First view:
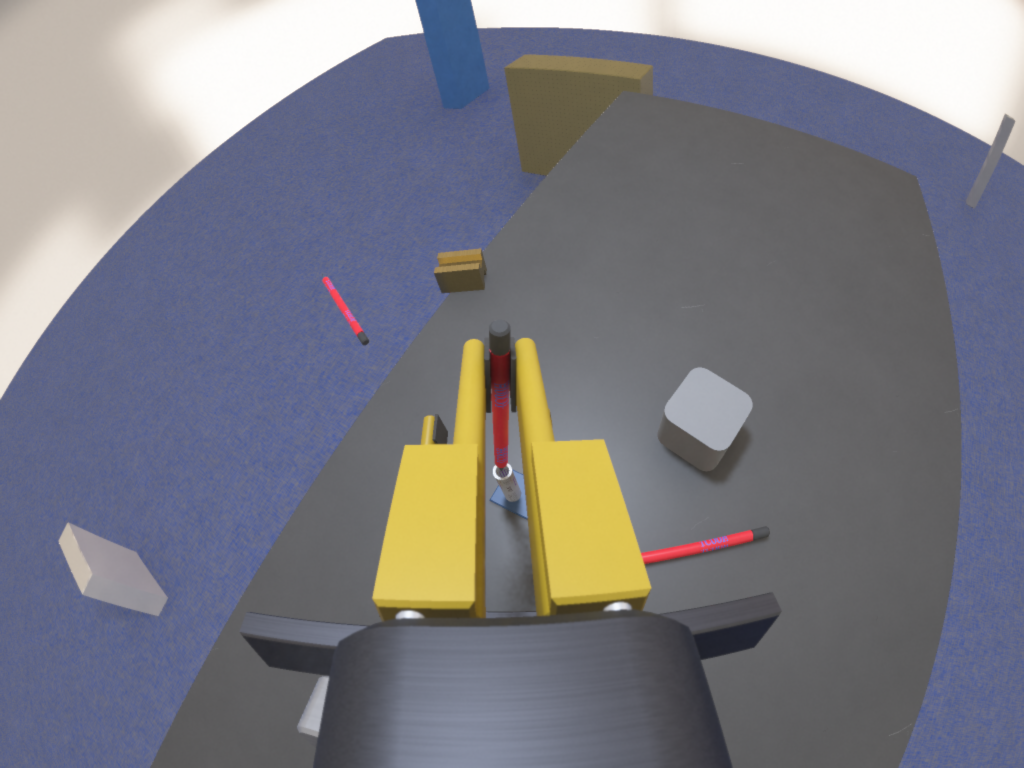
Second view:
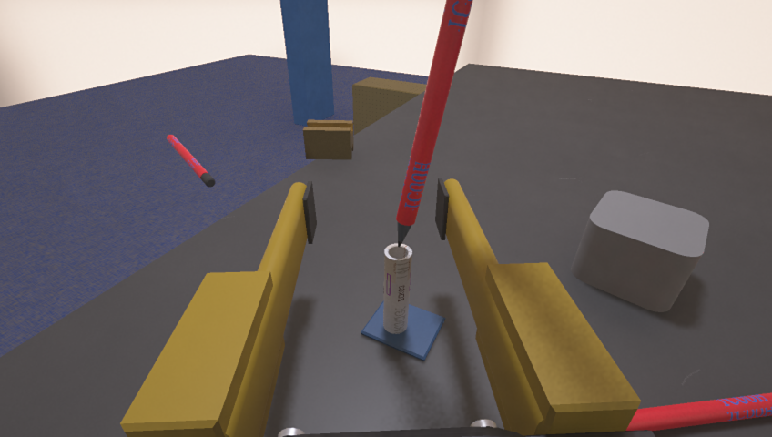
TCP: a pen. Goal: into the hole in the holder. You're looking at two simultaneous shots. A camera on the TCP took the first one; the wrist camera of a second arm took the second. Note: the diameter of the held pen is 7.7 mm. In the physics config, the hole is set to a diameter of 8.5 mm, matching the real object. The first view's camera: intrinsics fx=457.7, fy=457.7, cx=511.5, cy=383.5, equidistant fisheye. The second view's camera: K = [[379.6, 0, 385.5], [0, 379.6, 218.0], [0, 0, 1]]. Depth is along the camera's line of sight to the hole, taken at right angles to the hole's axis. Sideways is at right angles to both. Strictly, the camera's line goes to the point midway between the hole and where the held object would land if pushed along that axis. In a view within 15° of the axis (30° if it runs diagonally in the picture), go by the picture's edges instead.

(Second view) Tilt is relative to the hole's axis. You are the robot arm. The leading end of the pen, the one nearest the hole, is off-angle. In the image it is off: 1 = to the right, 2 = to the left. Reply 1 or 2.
2
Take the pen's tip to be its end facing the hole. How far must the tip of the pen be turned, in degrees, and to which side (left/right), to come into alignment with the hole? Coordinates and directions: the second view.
9 degrees, right
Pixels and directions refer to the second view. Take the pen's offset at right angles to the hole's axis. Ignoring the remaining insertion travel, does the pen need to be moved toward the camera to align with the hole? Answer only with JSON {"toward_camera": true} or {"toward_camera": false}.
{"toward_camera": false}
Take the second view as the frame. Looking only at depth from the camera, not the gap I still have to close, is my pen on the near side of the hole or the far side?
It's on the near side.
